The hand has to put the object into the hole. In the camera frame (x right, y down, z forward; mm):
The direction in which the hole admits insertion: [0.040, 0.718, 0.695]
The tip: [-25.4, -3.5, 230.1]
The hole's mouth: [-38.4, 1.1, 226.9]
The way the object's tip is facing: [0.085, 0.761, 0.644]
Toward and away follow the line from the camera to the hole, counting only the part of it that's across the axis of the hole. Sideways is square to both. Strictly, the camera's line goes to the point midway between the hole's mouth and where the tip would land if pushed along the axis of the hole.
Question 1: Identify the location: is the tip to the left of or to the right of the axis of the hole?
Right
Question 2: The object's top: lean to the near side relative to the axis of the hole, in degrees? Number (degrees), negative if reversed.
-4
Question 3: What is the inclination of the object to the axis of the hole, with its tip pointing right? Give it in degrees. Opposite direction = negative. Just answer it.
2
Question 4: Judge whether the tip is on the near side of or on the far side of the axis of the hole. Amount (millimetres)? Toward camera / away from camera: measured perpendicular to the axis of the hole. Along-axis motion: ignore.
2 mm to the far side
